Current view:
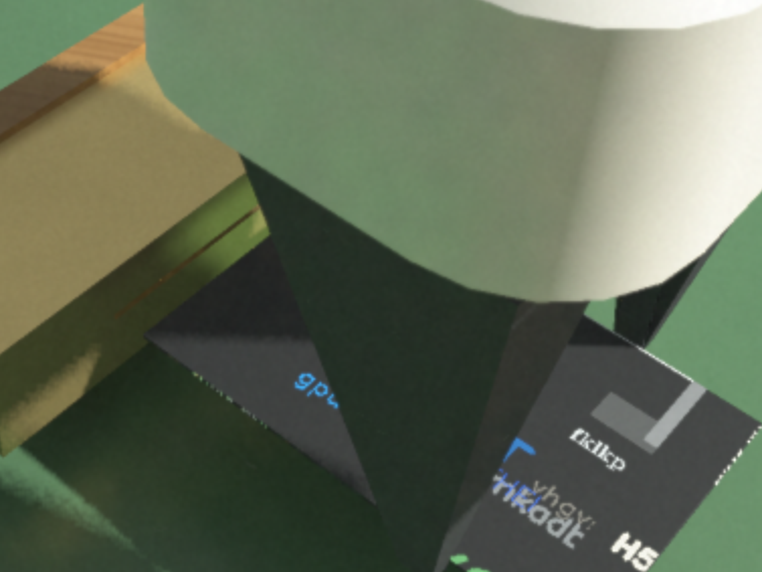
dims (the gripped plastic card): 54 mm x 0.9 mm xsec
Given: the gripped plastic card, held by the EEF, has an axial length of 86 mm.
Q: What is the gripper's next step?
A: It's lined up and straight, so push it straight in.
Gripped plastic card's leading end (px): [252, 248]
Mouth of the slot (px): [227, 231]
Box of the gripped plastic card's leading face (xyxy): [148, 173, 346, 332]
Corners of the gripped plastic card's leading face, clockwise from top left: [148, 329], [346, 173], [345, 176], [148, 332]
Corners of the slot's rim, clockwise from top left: [118, 311], [324, 154], [323, 160], [118, 317]
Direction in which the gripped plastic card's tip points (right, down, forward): [-0.77, -0.49, 0.41]
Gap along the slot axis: 6.1 mm
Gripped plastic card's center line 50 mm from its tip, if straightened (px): [484, 403]
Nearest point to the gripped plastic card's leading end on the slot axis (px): [252, 248]
